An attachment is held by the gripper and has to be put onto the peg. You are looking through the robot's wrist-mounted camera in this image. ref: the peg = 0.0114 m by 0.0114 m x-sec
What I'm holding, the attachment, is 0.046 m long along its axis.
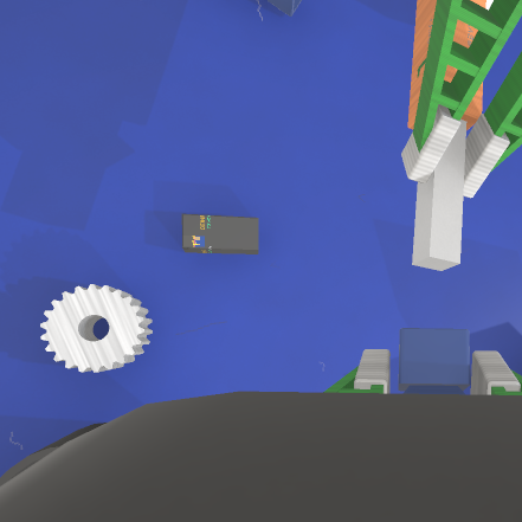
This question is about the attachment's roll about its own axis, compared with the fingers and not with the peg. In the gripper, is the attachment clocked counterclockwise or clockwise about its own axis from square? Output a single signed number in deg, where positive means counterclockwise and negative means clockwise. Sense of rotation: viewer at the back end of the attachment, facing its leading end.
0
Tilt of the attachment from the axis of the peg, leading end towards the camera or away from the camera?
Away
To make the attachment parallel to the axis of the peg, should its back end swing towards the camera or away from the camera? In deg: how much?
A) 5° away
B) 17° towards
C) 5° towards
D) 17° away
A
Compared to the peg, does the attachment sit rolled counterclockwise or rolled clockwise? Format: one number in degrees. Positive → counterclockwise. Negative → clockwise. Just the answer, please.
27
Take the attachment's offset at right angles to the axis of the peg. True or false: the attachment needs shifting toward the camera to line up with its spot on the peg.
False
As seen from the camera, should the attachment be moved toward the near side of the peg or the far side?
far
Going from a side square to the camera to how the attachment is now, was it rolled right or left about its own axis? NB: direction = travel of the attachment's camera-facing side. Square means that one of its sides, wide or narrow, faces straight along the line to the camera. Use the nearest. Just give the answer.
Right
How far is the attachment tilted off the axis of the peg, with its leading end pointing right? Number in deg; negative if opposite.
-3
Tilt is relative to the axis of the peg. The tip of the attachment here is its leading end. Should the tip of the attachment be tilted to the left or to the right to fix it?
The tip should be tilted to the right.
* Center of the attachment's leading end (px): [432, 336]
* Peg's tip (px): [435, 264]
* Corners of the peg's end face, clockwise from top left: [412, 264], [429, 256], [460, 263], [441, 271]
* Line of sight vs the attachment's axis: 77°
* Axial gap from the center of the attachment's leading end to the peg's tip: 27.0 mm
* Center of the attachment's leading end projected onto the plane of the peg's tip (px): [437, 236]
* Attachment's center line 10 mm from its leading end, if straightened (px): [430, 375]
